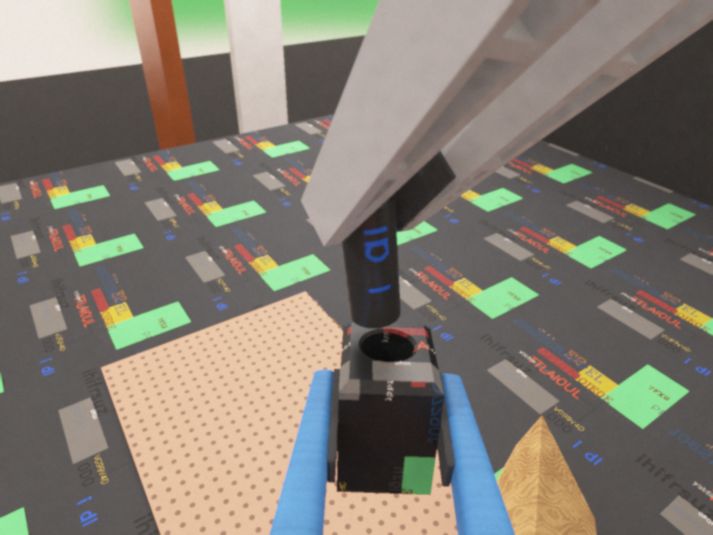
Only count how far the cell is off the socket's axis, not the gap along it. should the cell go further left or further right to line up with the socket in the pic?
further right
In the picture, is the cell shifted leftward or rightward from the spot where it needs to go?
It's shifted leftward.
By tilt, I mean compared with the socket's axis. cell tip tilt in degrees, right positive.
6
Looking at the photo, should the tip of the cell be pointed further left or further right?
It should be pointed further left.
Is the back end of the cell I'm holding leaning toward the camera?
Yes.
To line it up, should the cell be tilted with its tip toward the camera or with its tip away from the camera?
Tilt it 6° with its tip toward the camera.
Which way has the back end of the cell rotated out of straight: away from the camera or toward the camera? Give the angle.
Toward the camera, 6°
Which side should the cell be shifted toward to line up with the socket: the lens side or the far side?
the lens side
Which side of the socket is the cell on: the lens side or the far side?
the far side
